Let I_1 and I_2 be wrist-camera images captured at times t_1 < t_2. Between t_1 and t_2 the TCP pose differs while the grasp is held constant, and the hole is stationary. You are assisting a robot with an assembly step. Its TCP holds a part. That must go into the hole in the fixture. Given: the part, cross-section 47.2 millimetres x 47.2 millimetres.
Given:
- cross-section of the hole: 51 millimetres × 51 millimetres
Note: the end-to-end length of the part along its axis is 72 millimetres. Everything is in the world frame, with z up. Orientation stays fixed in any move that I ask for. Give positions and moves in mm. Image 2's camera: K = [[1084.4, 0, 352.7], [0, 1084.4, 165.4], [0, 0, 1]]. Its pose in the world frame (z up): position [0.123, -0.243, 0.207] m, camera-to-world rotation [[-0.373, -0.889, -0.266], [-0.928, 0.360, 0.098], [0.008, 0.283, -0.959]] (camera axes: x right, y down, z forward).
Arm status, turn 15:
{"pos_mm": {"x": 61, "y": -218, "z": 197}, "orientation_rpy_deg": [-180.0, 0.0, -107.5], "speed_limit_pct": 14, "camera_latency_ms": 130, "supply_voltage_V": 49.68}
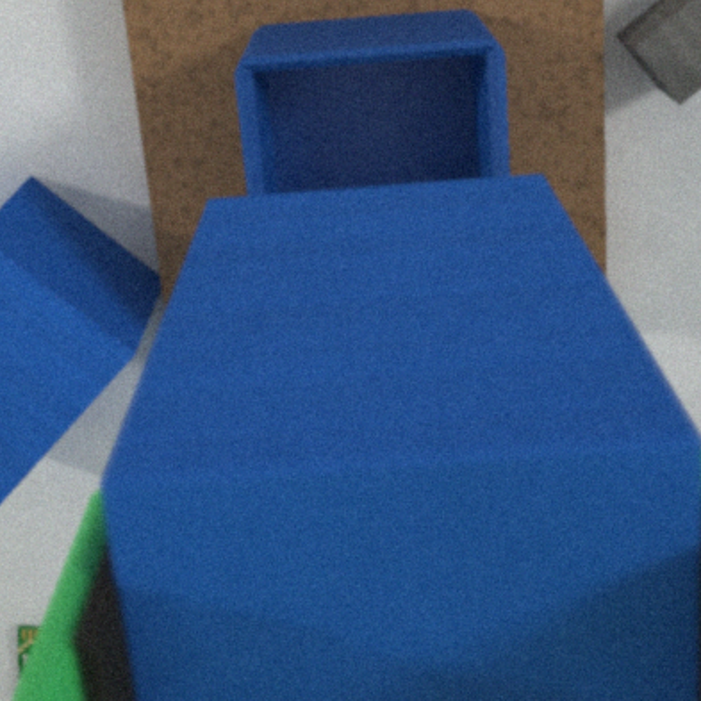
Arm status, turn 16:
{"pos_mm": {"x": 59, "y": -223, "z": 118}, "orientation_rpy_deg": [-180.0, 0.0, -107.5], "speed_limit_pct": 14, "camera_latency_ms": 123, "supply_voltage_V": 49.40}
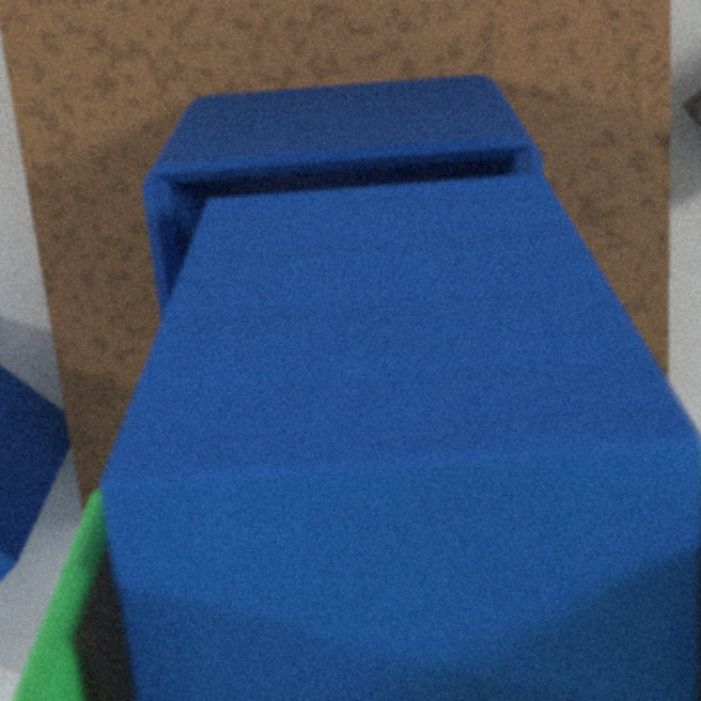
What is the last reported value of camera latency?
123 ms
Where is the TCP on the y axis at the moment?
-223 mm
